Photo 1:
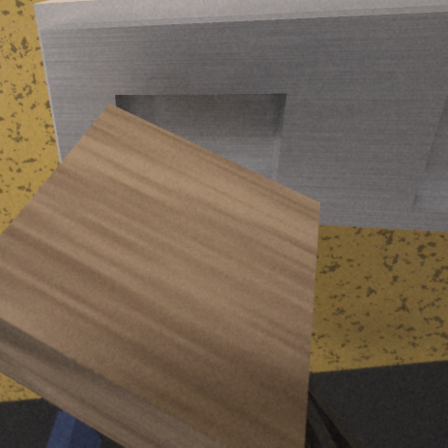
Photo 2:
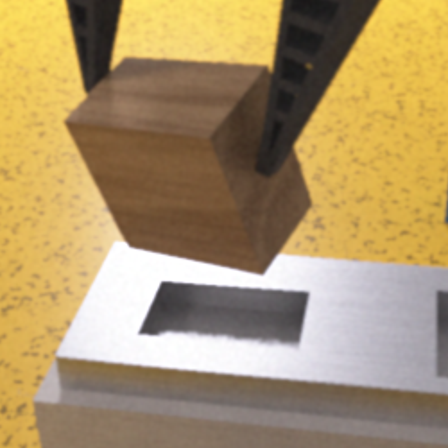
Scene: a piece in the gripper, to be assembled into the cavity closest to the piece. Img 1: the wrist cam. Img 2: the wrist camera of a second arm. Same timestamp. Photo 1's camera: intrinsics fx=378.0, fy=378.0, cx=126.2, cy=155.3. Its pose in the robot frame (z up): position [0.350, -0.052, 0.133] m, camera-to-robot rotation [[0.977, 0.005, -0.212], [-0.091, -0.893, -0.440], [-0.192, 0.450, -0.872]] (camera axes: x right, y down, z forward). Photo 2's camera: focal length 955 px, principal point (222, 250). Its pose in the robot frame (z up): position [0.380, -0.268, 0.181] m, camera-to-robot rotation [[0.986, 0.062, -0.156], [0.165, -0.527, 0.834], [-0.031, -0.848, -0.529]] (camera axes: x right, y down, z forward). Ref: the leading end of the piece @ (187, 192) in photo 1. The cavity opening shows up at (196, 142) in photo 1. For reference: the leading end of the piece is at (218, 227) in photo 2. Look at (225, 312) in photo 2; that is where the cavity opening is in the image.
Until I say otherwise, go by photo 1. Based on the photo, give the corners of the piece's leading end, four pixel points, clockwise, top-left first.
(109, 103), (320, 202), (252, 268), (89, 185)

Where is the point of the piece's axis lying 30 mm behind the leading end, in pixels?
(119, 353)

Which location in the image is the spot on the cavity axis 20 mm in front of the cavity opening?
(193, 186)

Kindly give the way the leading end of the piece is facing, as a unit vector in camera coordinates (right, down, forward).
[0.40, -0.61, 0.69]

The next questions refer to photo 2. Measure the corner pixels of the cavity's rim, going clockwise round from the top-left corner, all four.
(160, 279), (310, 291), (299, 350), (135, 335)

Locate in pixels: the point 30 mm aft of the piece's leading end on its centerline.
(173, 119)

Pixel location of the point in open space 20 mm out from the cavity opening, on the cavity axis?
(223, 239)

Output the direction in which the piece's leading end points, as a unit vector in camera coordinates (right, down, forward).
[0.30, 0.71, 0.64]

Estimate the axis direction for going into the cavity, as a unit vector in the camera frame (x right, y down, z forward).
[0.03, 0.85, 0.53]

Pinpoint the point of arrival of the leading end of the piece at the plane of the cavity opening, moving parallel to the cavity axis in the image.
(222, 311)

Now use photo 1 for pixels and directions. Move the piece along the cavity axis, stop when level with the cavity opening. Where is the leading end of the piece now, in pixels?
(192, 140)

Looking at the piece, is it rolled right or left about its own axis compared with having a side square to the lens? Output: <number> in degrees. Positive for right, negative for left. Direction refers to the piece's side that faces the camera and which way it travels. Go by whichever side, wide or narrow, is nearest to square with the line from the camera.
4.5

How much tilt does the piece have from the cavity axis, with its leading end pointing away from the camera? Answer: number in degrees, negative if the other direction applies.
-13.5

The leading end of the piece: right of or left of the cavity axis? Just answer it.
Left

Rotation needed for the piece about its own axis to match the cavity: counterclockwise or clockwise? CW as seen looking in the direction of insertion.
Counterclockwise

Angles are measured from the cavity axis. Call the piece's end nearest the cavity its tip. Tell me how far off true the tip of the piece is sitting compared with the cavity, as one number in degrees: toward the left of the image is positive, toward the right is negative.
-12.7°

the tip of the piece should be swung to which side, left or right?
left

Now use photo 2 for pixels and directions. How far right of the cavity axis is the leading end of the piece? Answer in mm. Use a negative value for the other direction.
-0.8

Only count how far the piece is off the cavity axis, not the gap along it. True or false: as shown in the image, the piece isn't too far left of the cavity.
False

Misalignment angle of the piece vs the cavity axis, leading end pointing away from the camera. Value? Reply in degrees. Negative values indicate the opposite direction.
9.6

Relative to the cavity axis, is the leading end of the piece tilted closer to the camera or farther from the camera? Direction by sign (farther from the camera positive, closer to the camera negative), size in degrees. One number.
9.6
